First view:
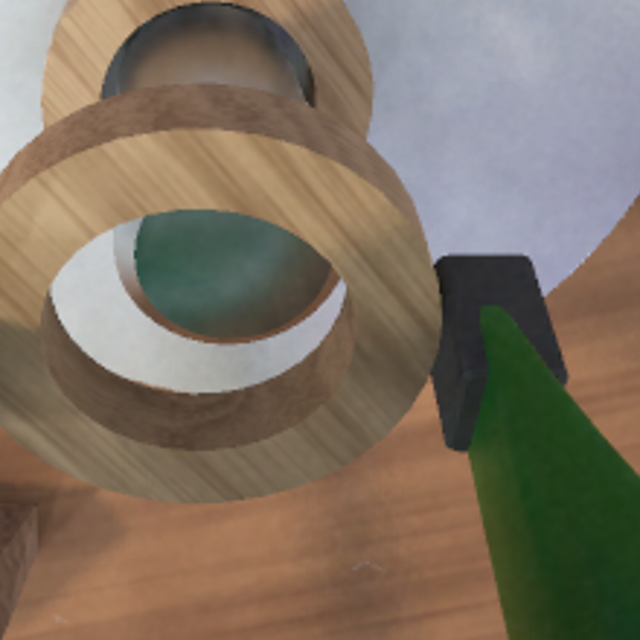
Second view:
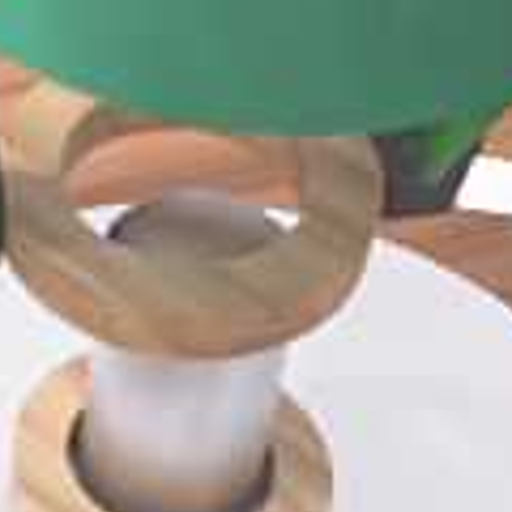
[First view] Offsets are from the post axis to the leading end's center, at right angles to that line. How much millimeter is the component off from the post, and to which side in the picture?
3.8 mm to the left
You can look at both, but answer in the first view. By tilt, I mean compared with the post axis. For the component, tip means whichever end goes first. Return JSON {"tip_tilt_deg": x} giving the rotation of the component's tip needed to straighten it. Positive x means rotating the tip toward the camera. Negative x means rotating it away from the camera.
{"tip_tilt_deg": -7}
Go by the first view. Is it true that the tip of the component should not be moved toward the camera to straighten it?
Yes
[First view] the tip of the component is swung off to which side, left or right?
right
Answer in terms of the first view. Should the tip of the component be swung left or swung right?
It should be swung left.
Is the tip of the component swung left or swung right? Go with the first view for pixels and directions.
It's swung right.
